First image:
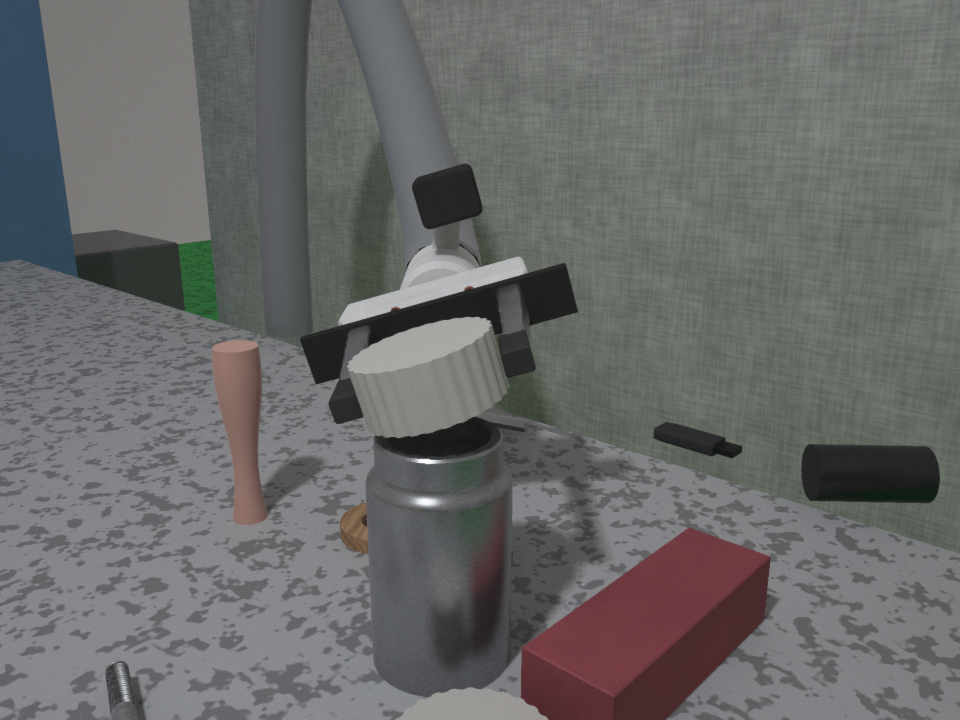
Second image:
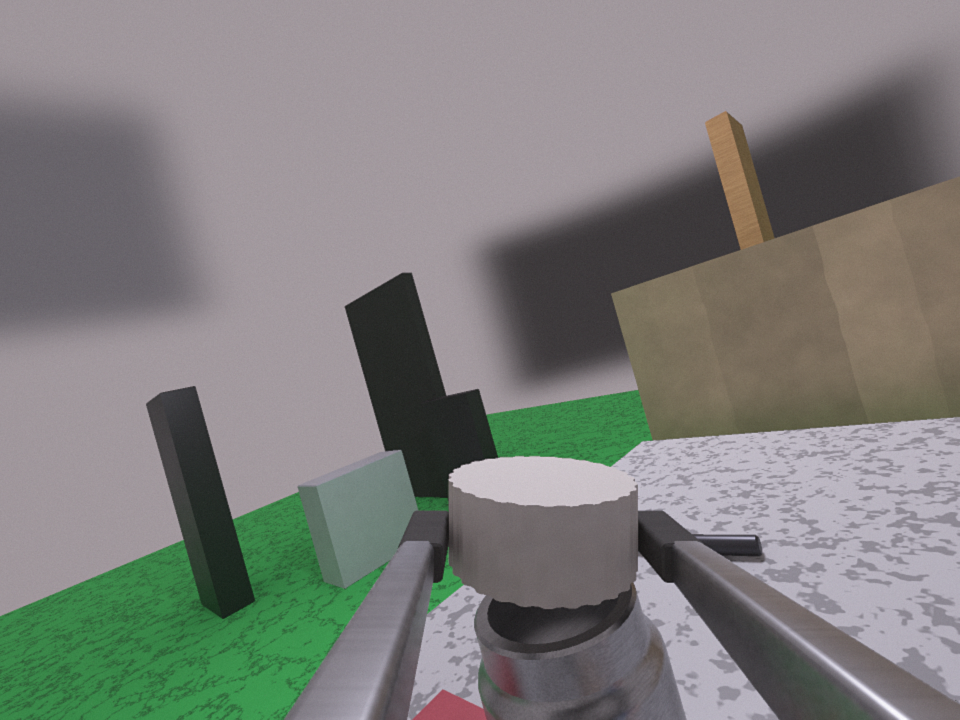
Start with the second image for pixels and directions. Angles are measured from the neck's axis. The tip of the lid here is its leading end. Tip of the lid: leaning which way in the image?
Left

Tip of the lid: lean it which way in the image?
Right
